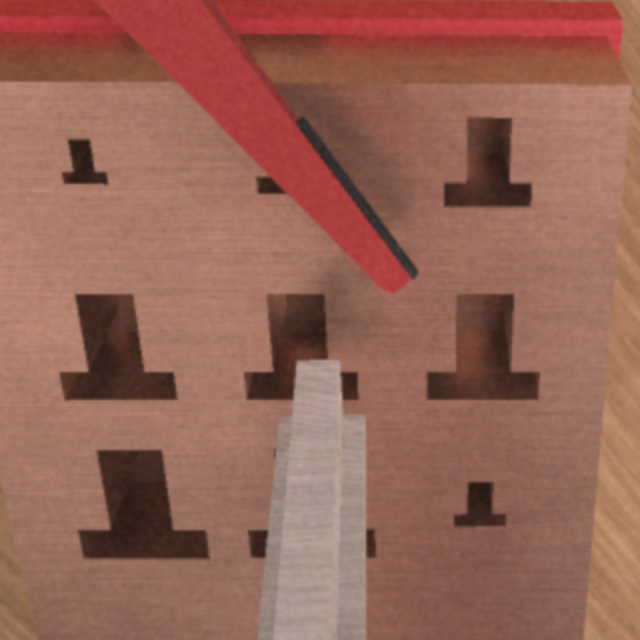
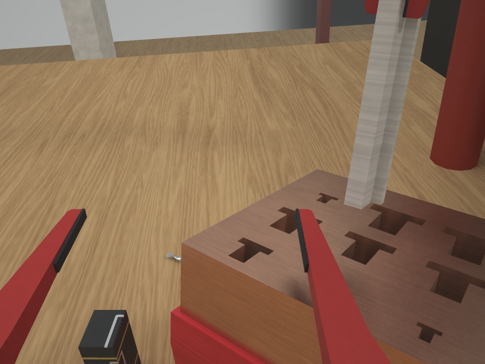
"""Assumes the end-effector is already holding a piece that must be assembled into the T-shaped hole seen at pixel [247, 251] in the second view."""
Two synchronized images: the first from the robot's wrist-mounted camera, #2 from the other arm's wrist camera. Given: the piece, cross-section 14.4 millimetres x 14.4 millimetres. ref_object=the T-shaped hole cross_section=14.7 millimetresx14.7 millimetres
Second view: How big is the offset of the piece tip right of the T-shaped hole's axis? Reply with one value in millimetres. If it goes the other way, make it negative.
39.5
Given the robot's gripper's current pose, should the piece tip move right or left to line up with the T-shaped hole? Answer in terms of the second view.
left
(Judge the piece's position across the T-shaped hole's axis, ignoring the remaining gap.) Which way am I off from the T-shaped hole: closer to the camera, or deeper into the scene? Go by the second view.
Deeper into the scene.
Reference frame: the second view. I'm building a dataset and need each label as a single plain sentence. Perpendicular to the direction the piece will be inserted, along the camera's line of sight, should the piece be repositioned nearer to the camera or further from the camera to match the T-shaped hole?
It should be repositioned nearer to the camera.
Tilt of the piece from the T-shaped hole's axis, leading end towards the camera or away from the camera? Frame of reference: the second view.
towards
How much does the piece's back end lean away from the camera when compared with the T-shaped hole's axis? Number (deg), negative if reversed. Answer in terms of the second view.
4
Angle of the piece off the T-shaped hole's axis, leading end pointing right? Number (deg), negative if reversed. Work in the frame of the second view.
0
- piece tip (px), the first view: (321, 398)
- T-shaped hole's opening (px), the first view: (488, 163)
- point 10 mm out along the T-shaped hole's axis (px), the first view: (491, 183)
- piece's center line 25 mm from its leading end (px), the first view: (316, 484)
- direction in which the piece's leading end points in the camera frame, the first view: [-0.06, -0.64, 0.77]
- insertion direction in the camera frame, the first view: [-0.03, -0.58, 0.81]
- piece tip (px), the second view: (359, 201)
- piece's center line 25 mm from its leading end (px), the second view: (371, 139)
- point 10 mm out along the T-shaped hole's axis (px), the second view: (249, 228)
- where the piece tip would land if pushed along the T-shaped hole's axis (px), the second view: (351, 244)
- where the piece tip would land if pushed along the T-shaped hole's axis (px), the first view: (327, 348)
